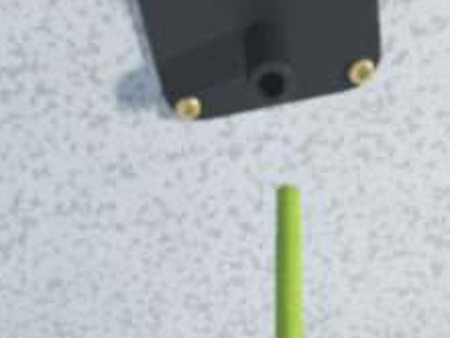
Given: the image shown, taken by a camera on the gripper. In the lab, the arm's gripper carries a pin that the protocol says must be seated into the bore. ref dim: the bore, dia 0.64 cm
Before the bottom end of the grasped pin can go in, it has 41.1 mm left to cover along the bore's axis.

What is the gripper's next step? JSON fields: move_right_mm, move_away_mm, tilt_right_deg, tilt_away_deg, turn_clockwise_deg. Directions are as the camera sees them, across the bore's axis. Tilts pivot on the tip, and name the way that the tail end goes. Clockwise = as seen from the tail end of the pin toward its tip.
{"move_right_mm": -0.9, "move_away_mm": -0.6, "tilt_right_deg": 4, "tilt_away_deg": -9, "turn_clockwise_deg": 0}
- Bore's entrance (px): (270, 85)
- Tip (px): (288, 193)
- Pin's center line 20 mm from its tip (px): (288, 273)
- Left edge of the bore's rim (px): (256, 87)
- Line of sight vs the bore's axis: 28 degrees
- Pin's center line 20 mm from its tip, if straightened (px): (295, 259)
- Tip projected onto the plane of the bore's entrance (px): (275, 87)
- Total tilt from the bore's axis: 10 degrees
